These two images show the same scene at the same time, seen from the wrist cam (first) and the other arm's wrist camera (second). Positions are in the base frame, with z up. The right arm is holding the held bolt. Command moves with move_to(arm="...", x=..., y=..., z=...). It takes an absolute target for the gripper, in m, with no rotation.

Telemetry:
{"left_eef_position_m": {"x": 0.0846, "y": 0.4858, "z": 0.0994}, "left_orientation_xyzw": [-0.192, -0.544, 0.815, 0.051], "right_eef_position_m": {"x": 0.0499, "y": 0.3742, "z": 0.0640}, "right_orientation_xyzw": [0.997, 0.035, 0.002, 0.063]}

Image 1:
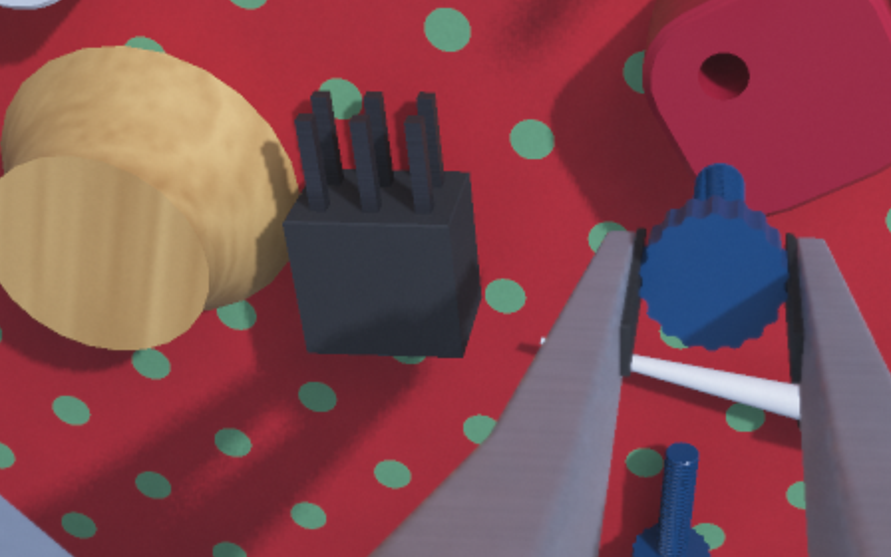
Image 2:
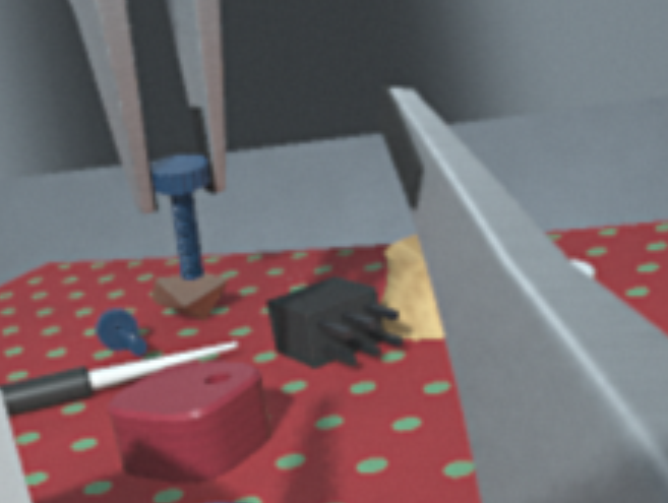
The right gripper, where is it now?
{"x": 0.0499, "y": 0.3742, "z": 0.0640}
